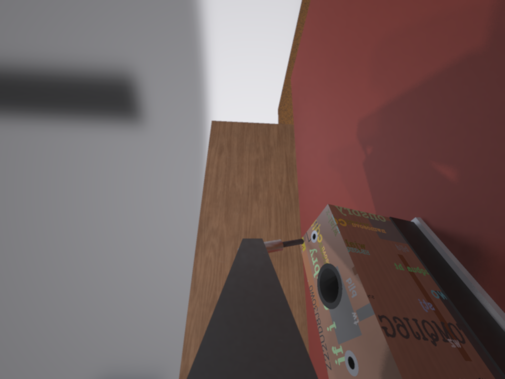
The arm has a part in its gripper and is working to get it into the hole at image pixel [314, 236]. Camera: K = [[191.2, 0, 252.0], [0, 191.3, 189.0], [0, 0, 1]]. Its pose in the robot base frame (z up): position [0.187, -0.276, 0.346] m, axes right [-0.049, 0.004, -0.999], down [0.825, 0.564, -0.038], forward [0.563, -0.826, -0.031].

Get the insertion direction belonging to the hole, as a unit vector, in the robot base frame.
[0.23, -0.02, -0.97]
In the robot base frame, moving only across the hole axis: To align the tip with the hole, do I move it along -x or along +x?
-x
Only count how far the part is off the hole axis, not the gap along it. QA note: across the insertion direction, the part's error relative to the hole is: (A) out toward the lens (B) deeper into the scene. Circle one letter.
B
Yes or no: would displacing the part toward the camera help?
Yes
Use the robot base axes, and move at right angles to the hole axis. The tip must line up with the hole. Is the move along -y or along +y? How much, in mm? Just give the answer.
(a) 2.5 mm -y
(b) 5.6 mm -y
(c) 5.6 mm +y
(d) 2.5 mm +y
c
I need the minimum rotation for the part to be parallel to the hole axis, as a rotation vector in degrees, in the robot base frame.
[15, -8, 4]
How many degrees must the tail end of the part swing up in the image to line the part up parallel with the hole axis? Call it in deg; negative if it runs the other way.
17
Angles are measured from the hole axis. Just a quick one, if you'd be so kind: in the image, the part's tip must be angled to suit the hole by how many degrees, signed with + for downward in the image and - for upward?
+17°
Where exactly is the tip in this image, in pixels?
[302, 241]
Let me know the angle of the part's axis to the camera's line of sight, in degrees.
59 degrees
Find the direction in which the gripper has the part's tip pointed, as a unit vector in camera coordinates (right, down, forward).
[0.95, -0.07, 0.31]
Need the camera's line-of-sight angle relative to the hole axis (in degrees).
60 degrees
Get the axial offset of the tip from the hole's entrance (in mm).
1.5 mm
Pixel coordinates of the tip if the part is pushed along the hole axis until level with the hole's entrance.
[304, 241]
